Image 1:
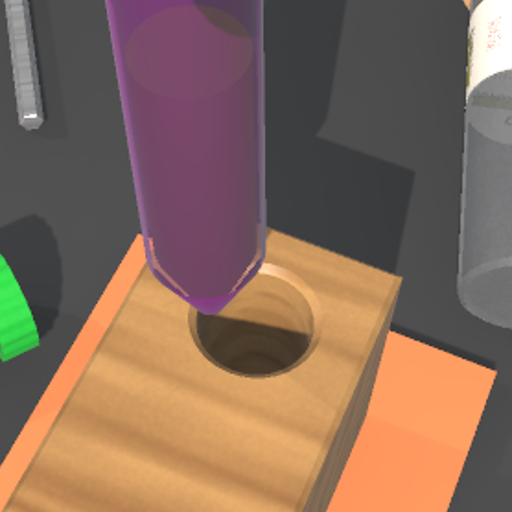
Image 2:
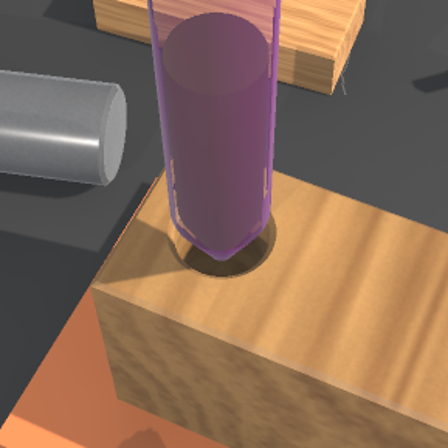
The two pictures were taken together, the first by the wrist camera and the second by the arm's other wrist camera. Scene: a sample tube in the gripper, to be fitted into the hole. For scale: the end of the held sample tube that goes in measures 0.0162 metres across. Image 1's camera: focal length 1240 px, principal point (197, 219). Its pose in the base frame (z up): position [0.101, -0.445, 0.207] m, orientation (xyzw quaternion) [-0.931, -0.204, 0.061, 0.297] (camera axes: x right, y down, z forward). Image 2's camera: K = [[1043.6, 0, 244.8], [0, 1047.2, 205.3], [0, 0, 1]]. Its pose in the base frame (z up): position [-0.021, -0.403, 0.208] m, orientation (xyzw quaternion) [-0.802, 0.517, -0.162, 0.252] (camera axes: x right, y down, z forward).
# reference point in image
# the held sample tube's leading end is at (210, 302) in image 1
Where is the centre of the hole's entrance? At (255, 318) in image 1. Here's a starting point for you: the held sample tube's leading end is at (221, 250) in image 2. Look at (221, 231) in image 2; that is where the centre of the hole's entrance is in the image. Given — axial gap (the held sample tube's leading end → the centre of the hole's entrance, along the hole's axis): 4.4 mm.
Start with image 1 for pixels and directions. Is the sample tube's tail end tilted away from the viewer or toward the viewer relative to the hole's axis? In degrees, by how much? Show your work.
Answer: Tip at (210, 302)
50 mm back along its center line: (190, 67)
If it were straight, that would be at (217, 64)
The difference has a component of 3.4 px toward the viewer
At about 6.78 px/mm, that's 3.4 / 6.78 = 0.5 mm
Its tail end leans asin(0.5 / 50) = 1° that way, so its tip points away from the viewer
=> 1° toward

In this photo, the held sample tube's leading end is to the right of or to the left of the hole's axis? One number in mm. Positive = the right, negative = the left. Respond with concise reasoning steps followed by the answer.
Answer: Tip at (210, 302), hole at (255, 318)
Gap along the axis ≈ 4.4 mm
Pushed straight in, it lands at (209, 318)
Its miss has a component of 45.6 px to the left
Scale that way ≈ 6.87 px/mm
Offset = 45.6 / 6.87 = 6.6 mm
=> -6.6

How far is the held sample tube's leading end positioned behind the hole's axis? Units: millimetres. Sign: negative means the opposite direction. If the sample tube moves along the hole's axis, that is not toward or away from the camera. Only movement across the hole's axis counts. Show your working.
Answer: Image 1: tip at (210, 302), hole at (255, 318)
Image 2: tip at (221, 250), hole at (221, 231)
Let g be the gap along the axis, d the offset away from image 1's camera, and s the offset to the right in image 1
s ≈ -6.6 mm
In image 1 it looks 1.6 mm out along the axis: 0.51 g + 0.86 d + 0.03 s = 1.6
In image 2 it looks -0.2 mm across the axis (right is positive): -0.99 d + 0.11 s = -0.2
Solving: g = 4.4 mm, d = -0.5 mm
=> -0.5
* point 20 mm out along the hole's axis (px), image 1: (262, 240)
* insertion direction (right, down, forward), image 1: [-0.01, 0.58, 0.82]
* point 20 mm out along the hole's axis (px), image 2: (219, 164)
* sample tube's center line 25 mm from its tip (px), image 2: (219, 170)
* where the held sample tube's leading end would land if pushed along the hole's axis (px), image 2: (222, 263)
